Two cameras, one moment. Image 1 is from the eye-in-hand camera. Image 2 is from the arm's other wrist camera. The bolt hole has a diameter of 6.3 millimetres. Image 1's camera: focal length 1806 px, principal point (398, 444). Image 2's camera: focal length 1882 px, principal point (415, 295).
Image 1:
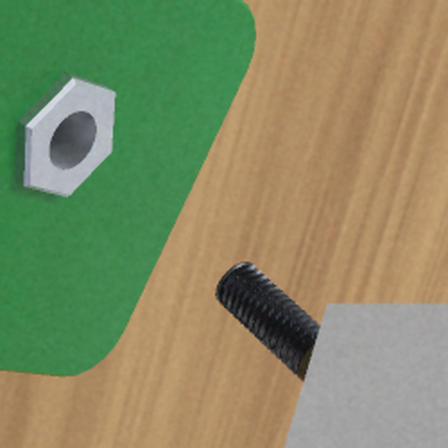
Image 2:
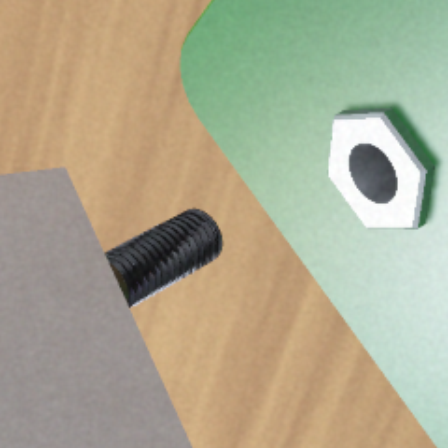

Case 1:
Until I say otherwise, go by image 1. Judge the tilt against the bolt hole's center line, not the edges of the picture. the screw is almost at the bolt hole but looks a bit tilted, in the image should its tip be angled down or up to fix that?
its tip should be angled down.
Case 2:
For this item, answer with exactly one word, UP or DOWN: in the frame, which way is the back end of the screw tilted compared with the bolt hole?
DOWN
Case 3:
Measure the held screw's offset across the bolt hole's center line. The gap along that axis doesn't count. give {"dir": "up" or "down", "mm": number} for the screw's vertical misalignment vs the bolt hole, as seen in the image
{"dir": "down", "mm": 3}
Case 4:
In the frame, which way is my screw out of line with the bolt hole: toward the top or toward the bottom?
bottom
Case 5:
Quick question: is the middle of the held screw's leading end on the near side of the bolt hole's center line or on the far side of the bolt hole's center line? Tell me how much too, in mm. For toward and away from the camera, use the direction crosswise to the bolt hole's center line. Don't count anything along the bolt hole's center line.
2 mm to the far side
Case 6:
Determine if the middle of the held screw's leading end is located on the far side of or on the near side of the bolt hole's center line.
Far side
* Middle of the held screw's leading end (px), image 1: (234, 281)
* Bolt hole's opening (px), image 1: (73, 140)
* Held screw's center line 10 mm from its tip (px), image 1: (302, 345)
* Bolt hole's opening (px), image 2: (372, 173)
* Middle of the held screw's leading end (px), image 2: (201, 234)
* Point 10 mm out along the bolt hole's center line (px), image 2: (299, 214)
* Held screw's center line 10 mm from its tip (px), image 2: (123, 277)
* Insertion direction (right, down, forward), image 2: [0.65, -0.41, 0.64]
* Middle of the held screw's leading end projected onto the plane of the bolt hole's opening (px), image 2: (380, 138)
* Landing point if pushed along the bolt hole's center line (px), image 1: (68, 177)
